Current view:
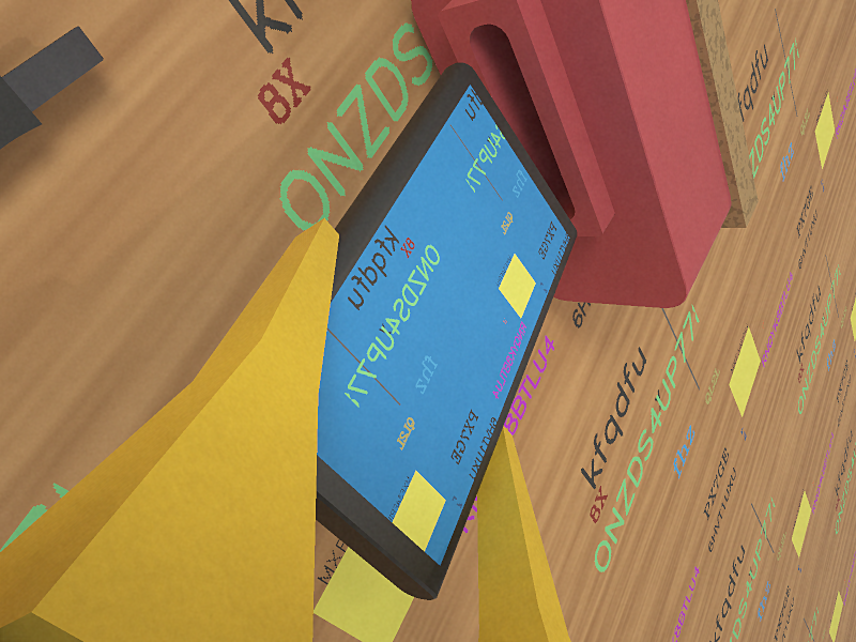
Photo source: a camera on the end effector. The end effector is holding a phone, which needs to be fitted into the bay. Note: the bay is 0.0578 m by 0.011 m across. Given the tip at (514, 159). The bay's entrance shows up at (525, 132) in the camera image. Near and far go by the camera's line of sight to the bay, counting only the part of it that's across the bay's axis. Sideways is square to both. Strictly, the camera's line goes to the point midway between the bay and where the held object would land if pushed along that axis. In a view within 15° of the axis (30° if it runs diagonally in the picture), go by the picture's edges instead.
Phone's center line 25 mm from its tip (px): (480, 225)
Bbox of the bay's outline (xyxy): [471, 24, 573, 220]
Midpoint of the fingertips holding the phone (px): (415, 342)
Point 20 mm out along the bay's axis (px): (488, 179)
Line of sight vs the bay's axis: 44 degrees
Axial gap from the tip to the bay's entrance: 1.11 cm
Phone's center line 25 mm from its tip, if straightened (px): (464, 224)
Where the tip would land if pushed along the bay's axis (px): (534, 133)
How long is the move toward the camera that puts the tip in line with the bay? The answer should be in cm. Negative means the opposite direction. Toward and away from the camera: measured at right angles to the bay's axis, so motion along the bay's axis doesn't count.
-0.15
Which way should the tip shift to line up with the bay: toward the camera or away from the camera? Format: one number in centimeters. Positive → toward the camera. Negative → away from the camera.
-0.15
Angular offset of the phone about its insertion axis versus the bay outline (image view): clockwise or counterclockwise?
counterclockwise
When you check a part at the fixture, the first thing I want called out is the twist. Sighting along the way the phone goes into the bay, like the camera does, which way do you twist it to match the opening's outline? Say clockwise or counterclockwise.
clockwise
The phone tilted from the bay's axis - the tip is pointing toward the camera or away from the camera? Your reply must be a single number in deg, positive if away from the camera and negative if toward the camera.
+6
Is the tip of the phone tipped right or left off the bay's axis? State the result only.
Left
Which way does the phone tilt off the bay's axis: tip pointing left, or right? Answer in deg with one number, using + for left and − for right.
+7
